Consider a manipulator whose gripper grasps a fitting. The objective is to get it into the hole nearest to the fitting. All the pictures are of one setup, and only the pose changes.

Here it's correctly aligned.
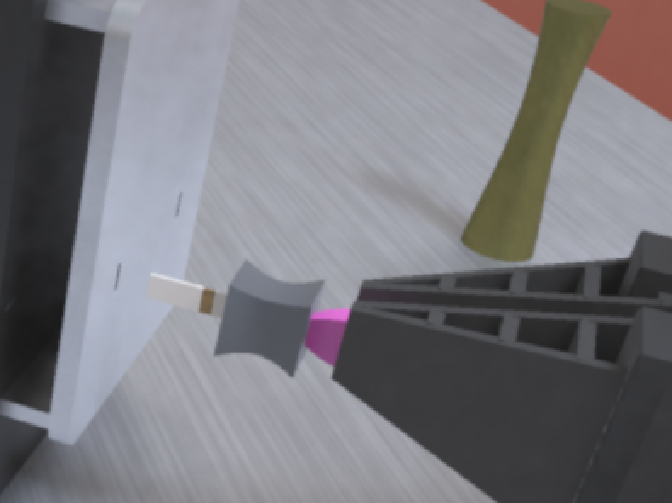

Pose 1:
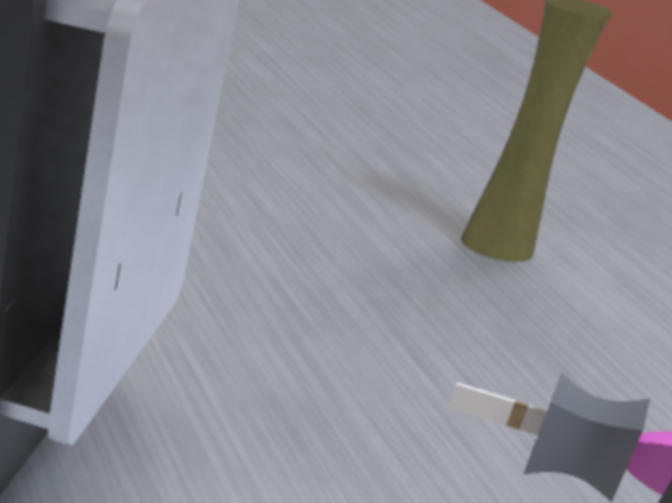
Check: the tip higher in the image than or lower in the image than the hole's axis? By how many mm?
Lower, 4.2 mm

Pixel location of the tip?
(452, 395)

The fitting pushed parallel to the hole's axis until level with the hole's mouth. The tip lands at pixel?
(110, 300)

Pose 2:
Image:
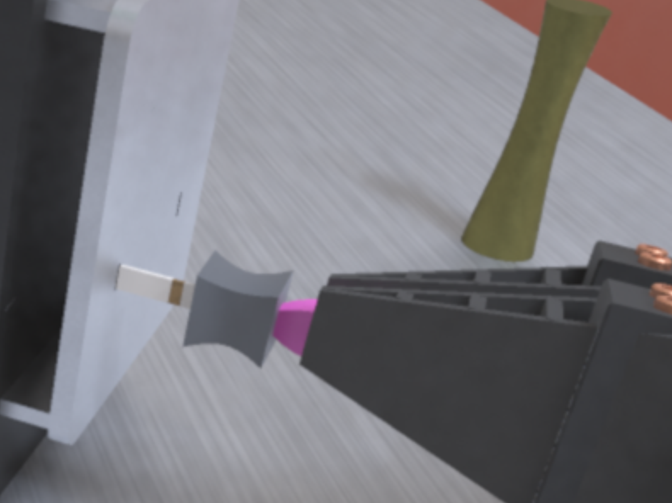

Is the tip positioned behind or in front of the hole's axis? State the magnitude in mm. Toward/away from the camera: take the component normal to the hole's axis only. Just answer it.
In front, 0.2 mm

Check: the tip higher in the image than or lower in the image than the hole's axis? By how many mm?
Higher, 0.1 mm

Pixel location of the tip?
(118, 276)

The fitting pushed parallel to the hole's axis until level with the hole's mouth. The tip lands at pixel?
(117, 276)
